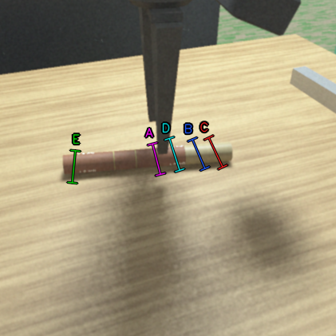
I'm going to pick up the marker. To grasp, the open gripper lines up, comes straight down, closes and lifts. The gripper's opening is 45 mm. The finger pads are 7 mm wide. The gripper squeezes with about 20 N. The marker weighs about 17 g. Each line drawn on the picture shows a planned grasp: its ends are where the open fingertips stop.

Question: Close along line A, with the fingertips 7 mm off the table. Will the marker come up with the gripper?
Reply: Yes
